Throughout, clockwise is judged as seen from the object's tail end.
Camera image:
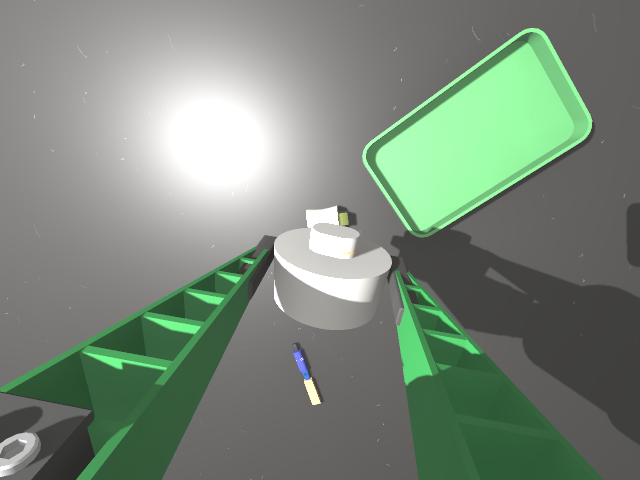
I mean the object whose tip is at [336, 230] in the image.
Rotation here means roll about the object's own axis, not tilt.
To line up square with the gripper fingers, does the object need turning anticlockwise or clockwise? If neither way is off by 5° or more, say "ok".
Clockwise
